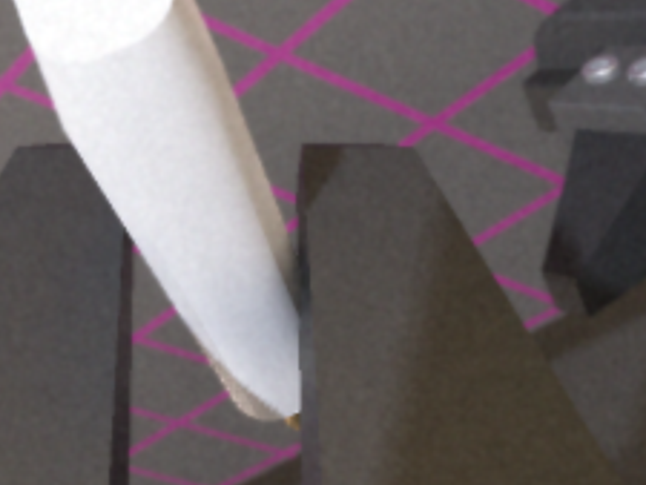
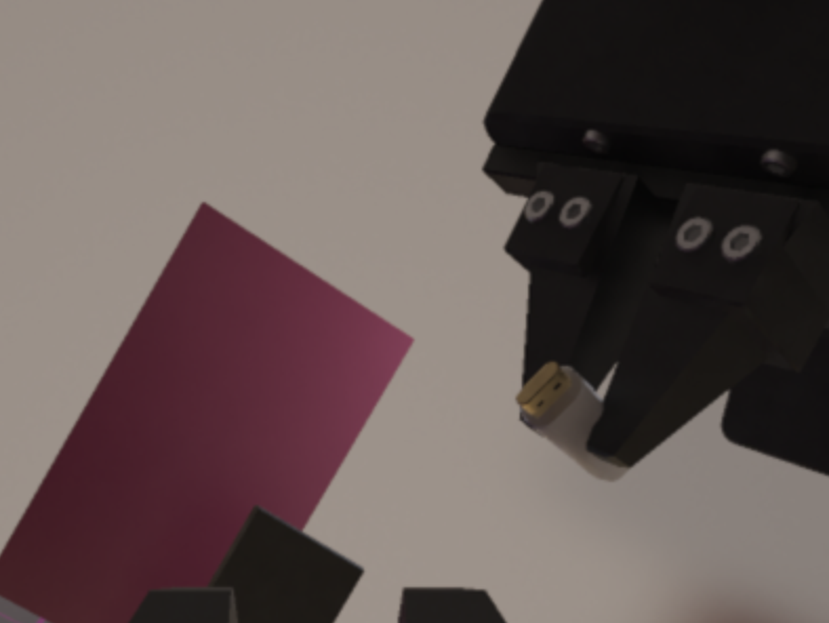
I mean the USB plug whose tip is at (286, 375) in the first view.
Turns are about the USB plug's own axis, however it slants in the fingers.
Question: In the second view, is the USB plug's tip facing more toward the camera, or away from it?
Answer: toward
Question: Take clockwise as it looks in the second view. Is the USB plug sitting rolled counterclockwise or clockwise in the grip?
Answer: clockwise
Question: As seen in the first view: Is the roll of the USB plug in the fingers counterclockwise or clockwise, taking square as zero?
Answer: counterclockwise
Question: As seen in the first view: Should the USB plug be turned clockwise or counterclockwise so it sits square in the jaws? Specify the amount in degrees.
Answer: 20° clockwise
